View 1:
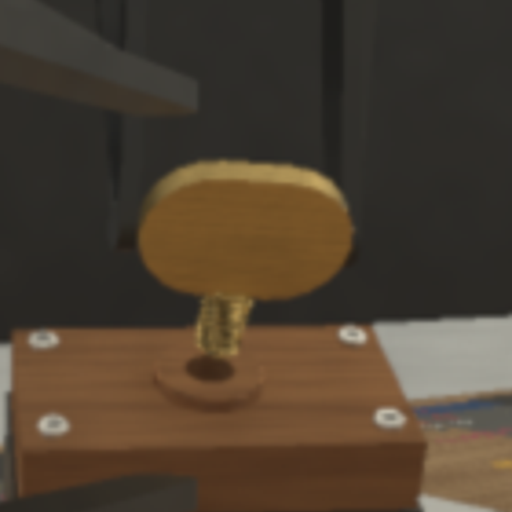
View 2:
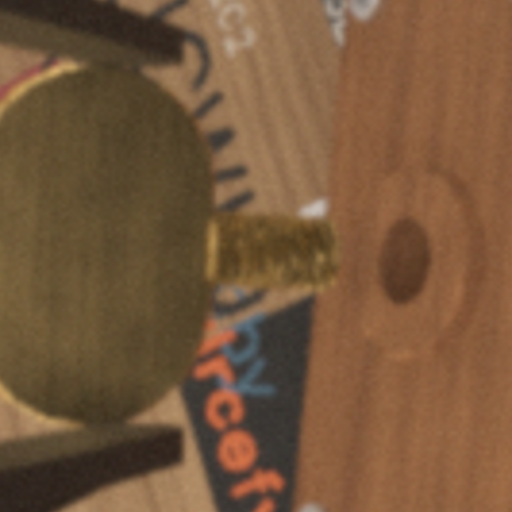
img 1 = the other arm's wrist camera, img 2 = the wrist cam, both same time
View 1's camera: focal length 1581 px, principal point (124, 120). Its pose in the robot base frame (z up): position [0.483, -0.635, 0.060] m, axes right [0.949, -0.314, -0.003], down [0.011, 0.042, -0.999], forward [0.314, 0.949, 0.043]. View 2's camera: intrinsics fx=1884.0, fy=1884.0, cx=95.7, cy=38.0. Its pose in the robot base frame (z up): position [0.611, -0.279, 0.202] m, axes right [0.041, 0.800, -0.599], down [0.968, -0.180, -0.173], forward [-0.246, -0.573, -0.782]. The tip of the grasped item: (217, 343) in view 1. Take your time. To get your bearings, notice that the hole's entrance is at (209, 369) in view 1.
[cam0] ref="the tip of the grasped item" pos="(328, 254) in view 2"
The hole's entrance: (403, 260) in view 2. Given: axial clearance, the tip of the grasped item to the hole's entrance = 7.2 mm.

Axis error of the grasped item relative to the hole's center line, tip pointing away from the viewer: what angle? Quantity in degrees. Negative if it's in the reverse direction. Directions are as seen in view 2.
-11
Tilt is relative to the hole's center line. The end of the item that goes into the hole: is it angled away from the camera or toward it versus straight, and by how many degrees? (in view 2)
Toward the camera, 11°
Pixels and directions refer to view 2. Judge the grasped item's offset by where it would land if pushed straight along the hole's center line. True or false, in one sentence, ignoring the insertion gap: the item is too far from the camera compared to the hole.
True, it is too far from the camera.
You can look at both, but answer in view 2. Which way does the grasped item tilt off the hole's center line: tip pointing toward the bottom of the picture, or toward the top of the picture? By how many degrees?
up, 5°
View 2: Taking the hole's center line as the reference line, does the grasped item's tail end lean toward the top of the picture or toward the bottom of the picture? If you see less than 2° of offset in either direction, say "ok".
down
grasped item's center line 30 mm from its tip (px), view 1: (249, 210)
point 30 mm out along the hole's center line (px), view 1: (222, 220)
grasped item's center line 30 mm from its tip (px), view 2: (43, 241)
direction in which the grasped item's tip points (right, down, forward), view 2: [0.97, 0.07, 0.25]
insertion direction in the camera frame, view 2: [0.89, 0.16, 0.43]
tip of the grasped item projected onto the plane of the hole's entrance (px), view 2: (386, 261)
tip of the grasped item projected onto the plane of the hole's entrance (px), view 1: (214, 378)
